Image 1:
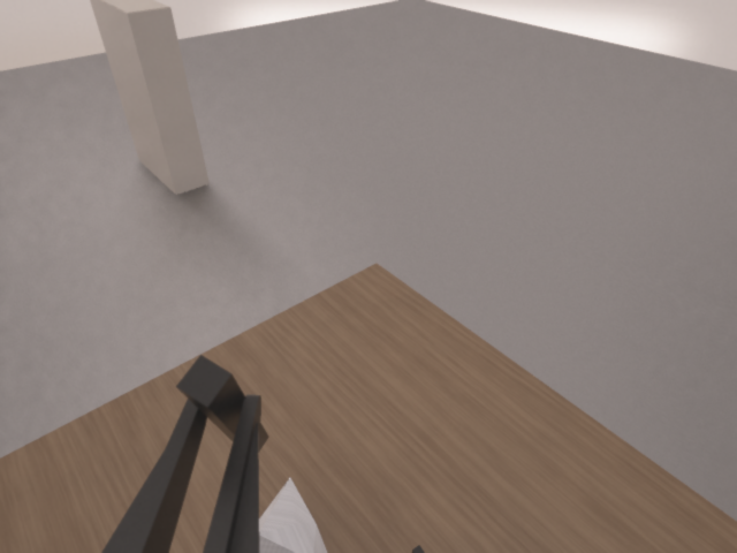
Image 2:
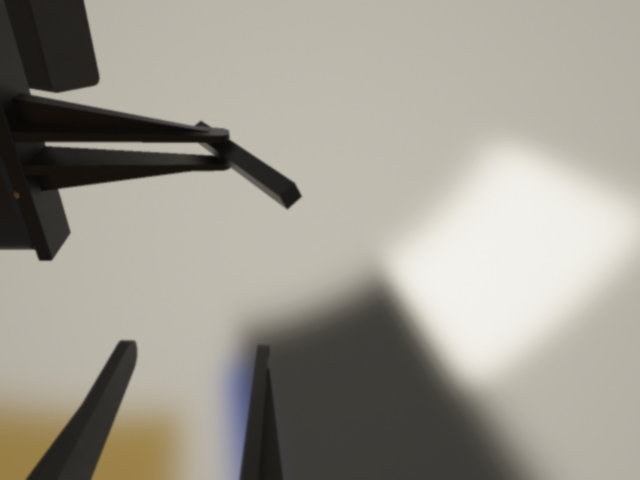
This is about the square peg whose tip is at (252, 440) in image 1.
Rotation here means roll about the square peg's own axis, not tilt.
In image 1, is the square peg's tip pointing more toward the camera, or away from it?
Away
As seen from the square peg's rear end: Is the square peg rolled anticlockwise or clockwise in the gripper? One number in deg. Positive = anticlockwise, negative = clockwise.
-29
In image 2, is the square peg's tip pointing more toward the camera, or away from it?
Toward
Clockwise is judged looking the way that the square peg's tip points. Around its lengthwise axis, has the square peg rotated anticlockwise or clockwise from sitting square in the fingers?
Clockwise
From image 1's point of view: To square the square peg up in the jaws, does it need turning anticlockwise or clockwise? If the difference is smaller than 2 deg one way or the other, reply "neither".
Anticlockwise
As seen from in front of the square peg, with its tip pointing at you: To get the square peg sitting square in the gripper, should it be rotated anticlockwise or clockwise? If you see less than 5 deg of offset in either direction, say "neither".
Clockwise
